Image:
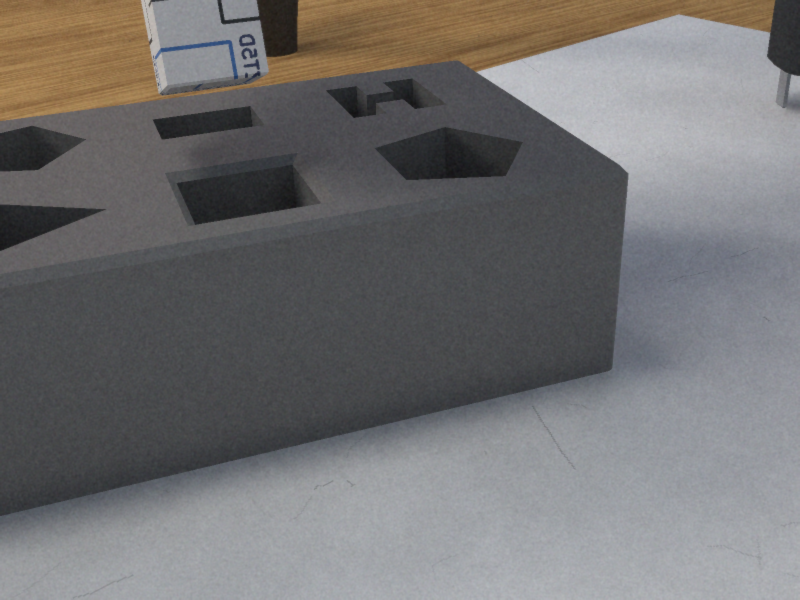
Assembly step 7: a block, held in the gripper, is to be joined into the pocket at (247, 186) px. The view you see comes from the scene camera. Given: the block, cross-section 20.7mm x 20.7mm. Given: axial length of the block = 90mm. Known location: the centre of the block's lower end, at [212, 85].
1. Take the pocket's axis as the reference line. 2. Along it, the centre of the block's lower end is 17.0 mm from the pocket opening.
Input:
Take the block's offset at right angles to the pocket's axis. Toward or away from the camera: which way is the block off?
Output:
Away from the camera
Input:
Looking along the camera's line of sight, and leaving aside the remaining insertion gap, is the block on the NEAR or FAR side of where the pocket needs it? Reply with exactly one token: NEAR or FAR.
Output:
FAR
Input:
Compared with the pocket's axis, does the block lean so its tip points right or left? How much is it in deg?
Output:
4 deg right
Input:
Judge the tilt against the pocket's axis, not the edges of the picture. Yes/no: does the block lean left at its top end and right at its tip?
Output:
yes
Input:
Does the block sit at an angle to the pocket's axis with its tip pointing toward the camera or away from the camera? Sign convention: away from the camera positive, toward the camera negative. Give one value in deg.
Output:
-20
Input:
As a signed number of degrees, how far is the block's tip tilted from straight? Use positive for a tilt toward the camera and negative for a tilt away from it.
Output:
+20°
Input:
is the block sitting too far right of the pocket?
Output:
no
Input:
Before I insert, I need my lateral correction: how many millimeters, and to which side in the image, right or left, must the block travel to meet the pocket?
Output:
4.7 mm, right
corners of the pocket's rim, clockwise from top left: [175, 174], [291, 156], [324, 199], [196, 220]
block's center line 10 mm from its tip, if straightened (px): [206, 38]
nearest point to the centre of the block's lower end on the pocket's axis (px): [238, 107]
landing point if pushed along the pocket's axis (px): [221, 160]
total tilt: 21 deg
